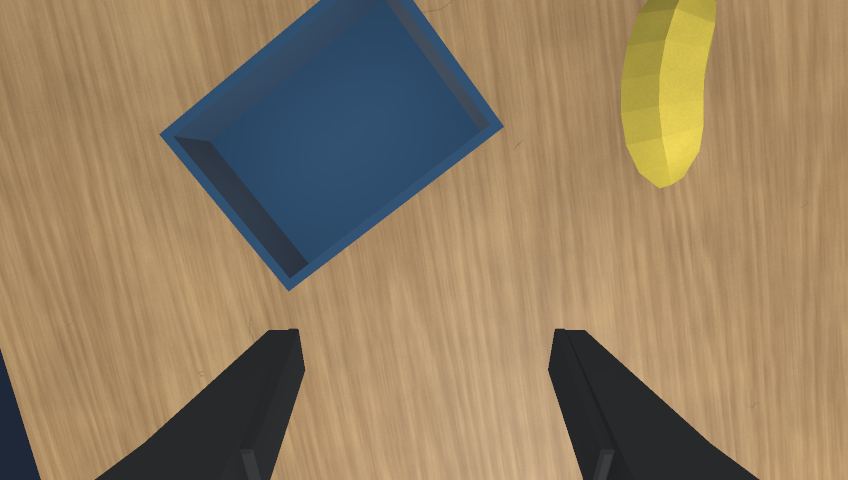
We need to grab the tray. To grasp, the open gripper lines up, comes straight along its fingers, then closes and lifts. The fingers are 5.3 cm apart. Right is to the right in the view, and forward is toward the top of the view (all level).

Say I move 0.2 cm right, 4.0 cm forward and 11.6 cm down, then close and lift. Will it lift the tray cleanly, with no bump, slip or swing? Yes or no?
Yes

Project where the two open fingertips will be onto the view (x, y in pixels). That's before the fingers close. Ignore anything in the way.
[371, 165] and [489, 165]

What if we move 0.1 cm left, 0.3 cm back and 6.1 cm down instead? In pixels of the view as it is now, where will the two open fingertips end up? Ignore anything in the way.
[348, 292] and [501, 292]

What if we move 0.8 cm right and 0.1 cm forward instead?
[339, 342] and [588, 342]

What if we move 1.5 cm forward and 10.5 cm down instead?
[365, 224] and [487, 224]

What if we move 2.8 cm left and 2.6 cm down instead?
[225, 312] and [422, 312]

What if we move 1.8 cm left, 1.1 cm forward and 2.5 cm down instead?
[258, 271] and [458, 271]
